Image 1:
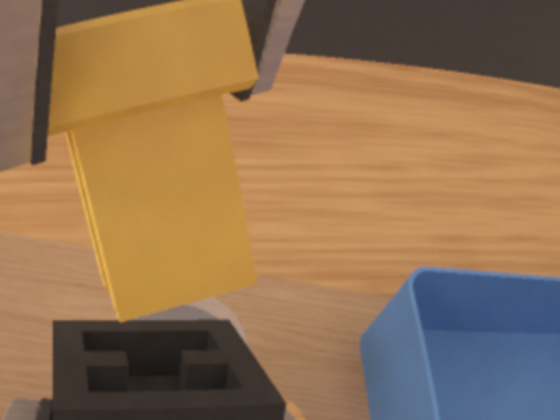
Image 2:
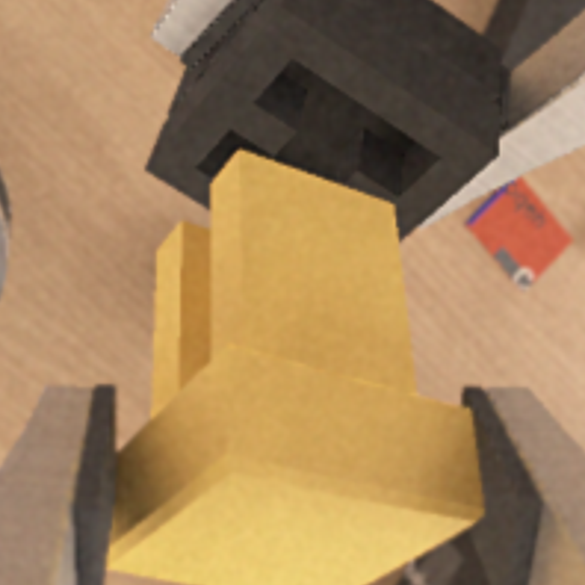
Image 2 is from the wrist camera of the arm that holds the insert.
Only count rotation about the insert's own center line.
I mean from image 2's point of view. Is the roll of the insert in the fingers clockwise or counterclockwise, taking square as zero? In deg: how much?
Clockwise, 26°

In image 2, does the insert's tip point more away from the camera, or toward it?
Away
